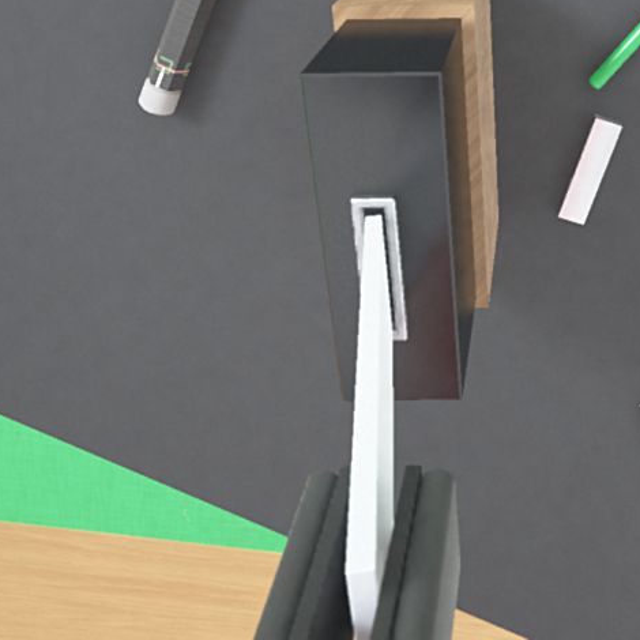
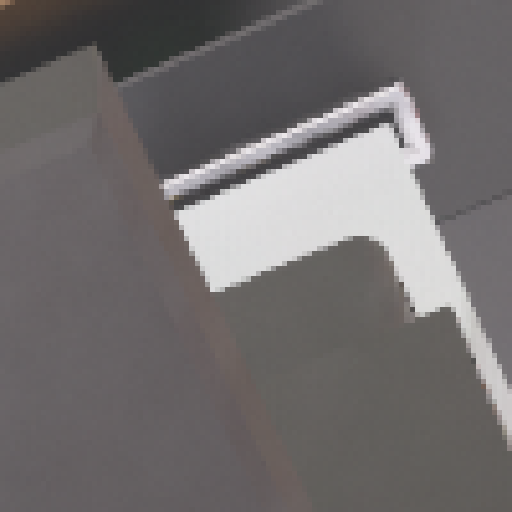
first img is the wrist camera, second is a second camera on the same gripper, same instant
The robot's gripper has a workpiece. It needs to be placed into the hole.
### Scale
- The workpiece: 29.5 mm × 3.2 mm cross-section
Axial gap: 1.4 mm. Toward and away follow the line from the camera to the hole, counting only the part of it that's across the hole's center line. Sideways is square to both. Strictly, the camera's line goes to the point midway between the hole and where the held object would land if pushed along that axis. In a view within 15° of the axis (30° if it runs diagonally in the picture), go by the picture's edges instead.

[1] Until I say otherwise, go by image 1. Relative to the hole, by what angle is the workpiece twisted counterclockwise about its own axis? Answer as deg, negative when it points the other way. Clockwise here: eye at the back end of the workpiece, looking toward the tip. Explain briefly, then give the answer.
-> Across its tip, its midline runs from (371, 277) to (386, 276)
Matched to the hole, that would run from (371, 277) to (386, 275)
So it's rolled about 0°
=> 0

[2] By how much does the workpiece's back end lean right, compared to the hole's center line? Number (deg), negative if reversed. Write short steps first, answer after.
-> Tip at (379, 276)
50 mm back along its center line: (376, 434)
If it were straight, that would be at (324, 436)
The difference has a component of 48.2 px right
At about 6.14 px/mm, that's 48.2 / 6.14 = 7.9 mm
Its back end leans asin(7.9 / 50) = 9° that way, so its tip points left
=> +9

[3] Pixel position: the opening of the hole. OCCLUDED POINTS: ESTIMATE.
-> (379, 273)

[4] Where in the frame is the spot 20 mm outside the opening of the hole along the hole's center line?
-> (361, 325)

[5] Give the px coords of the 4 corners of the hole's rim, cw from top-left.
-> (362, 209), (384, 209), (395, 332), (375, 333)

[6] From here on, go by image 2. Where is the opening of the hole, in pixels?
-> (262, 188)

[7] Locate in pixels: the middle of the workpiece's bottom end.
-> (263, 191)

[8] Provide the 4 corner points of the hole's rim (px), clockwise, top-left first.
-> (118, 226), (391, 110), (408, 149), (136, 263)

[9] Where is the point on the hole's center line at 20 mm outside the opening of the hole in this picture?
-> (283, 270)

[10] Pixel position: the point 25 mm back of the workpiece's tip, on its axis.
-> (273, 258)

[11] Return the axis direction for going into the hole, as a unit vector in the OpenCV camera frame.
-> [0.01, -0.22, 0.98]

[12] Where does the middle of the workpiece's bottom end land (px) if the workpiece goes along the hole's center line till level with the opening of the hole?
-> (262, 186)

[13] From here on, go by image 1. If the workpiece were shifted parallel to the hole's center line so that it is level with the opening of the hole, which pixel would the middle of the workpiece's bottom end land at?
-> (380, 273)
